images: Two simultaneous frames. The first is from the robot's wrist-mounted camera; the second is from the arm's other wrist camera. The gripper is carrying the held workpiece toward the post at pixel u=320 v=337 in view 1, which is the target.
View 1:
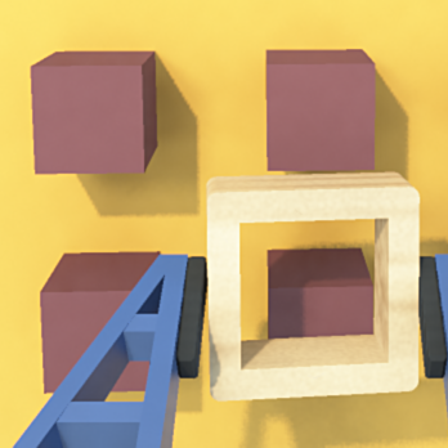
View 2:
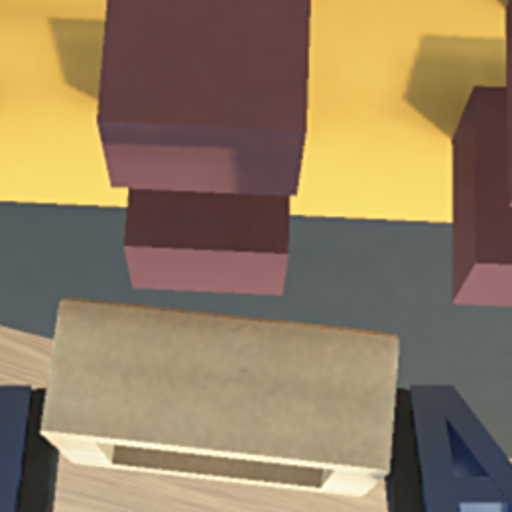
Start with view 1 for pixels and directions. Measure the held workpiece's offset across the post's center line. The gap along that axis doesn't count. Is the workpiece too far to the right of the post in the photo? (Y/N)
N

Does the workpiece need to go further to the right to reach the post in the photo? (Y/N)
Y

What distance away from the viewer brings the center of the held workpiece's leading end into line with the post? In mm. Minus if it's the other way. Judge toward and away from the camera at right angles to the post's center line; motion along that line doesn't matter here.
15.1

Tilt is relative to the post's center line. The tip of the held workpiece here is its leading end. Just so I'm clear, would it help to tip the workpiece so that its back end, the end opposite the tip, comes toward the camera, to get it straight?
No

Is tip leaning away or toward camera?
away

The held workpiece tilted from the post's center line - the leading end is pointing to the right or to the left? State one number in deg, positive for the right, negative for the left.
-4

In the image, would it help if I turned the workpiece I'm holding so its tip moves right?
Yes

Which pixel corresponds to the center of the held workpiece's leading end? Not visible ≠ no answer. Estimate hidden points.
(306, 270)

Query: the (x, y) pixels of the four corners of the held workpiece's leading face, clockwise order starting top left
(206, 176), (402, 171), (402, 360), (209, 369)

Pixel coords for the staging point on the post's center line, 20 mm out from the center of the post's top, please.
(329, 397)

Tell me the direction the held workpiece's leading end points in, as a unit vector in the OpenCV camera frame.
[-0.11, -0.09, 0.99]

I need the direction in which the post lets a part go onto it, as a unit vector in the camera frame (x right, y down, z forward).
[-0.05, -0.14, 0.99]

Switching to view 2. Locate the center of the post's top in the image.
(202, 161)

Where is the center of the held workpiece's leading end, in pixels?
(229, 343)

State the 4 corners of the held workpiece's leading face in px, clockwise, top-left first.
(58, 295), (401, 333), (370, 383), (88, 351)

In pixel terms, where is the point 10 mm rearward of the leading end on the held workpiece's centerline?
(216, 458)

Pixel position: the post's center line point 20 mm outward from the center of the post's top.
(188, 406)

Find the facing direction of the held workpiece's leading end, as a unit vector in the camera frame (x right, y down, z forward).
[0.11, -0.94, 0.31]

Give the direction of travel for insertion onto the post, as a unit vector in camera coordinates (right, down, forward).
[0.05, -0.93, 0.36]

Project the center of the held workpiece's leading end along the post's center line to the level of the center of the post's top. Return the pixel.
(235, 216)

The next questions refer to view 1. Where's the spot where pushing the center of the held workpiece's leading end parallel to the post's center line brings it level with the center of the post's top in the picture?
(302, 244)

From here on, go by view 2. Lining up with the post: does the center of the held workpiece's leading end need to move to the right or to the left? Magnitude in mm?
3.0 mm left

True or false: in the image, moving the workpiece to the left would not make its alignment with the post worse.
True
